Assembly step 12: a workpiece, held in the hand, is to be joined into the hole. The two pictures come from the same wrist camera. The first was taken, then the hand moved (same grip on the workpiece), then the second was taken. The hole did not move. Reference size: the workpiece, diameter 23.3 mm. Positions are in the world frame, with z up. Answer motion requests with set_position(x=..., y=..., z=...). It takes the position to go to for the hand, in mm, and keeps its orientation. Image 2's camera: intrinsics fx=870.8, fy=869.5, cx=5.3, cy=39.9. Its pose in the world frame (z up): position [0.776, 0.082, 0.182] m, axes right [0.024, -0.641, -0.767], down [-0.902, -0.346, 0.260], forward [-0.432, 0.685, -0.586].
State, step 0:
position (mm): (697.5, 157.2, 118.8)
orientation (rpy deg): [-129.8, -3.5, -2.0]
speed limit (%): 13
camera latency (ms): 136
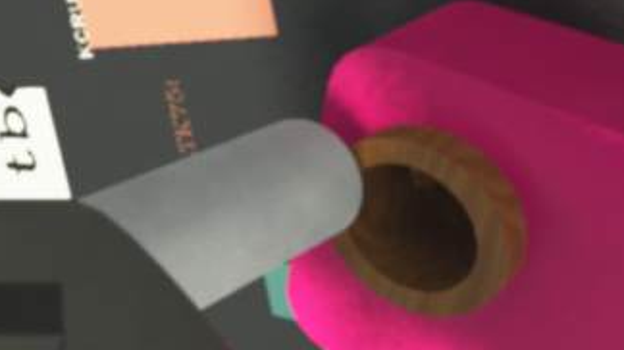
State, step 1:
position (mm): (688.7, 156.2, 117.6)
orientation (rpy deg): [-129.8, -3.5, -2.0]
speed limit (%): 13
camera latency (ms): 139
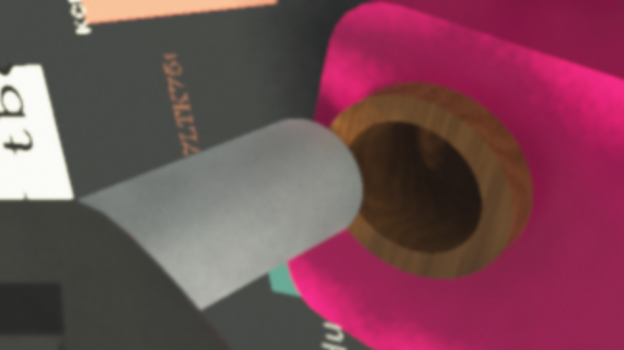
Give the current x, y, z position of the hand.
(688.7, 156.2, 117.6)

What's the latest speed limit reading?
13%
